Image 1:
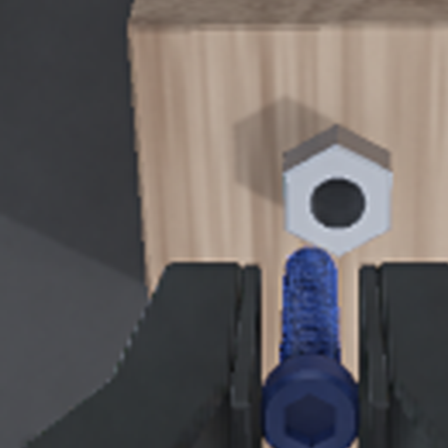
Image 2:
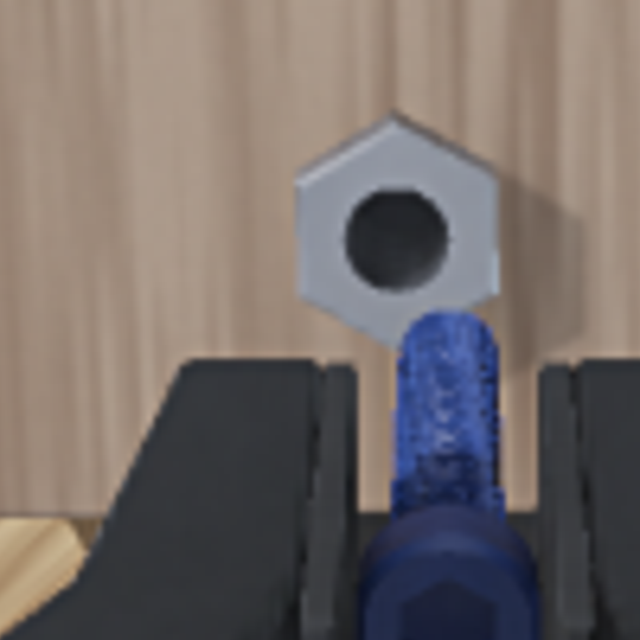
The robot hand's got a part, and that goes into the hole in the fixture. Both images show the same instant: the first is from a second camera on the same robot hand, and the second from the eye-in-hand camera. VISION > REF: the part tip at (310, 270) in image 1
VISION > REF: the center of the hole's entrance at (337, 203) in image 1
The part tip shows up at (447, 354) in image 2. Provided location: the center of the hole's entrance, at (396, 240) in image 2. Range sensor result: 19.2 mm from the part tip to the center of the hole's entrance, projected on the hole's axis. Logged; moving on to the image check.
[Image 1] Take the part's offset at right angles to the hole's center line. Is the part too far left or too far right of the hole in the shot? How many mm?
Left, 2.6 mm
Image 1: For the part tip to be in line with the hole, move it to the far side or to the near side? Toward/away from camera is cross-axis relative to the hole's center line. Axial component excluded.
far side
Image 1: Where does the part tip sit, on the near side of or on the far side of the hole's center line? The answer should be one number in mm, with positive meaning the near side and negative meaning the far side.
2.4
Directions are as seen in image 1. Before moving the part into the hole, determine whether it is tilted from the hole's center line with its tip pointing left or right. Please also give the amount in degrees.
0 degrees
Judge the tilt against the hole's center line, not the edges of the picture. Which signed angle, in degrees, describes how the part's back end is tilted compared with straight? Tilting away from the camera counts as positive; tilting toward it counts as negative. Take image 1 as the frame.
-8°
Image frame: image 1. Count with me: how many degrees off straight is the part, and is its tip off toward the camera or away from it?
8 degrees, away from the camera.
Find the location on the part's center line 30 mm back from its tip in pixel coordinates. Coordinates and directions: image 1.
(310, 405)
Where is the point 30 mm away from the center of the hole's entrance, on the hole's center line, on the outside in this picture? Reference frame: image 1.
(339, 353)
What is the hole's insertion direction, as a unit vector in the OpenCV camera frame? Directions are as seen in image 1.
[0.01, -0.54, 0.84]
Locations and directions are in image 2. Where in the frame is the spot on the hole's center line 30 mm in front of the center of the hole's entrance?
(391, 350)
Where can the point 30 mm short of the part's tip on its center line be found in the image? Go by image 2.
(447, 601)
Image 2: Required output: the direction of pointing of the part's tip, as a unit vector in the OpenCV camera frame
[0.00, -0.42, 0.91]
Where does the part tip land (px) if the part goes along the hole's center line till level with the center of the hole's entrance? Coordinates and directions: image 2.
(445, 283)
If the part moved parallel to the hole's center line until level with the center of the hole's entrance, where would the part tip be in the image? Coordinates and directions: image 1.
(311, 182)
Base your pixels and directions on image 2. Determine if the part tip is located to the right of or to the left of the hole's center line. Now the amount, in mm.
right, 2.7 mm
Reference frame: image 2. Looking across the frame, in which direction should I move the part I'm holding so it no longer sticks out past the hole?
To the left.
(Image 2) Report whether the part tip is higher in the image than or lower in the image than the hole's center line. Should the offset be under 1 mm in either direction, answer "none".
lower
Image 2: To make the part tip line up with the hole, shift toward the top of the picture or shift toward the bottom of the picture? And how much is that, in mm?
up, 2.4 mm
